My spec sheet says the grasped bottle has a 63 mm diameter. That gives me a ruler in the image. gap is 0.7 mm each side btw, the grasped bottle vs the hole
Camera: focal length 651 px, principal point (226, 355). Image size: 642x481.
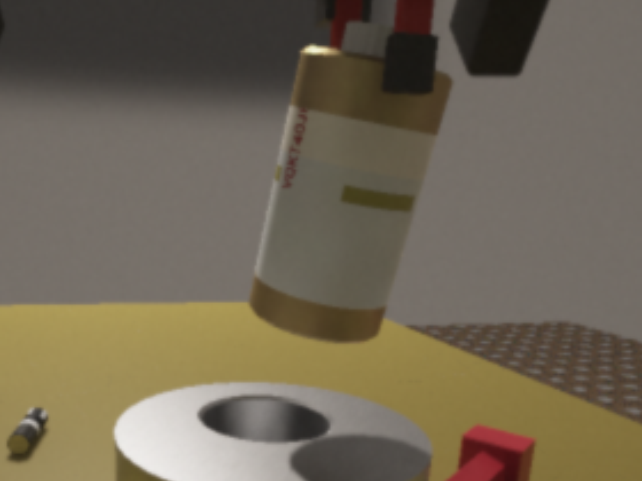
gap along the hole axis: 51 mm
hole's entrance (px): (265, 416)
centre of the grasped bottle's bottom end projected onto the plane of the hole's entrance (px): (305, 418)

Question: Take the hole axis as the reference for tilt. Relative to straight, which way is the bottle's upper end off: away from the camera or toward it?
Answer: Its upper end is off toward the camera.

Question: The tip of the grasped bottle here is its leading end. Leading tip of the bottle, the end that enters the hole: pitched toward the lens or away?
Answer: Away
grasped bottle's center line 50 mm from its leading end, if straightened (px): (320, 211)
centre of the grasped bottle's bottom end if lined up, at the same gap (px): (271, 316)
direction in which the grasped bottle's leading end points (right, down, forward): [-0.18, 0.91, 0.38]
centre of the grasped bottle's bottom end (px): (312, 318)
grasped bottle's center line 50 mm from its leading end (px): (338, 215)

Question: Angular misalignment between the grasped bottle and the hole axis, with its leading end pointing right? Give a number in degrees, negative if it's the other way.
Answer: -9.4

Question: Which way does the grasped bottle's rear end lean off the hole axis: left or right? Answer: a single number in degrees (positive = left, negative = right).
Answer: -9.4
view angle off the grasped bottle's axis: 72.7°
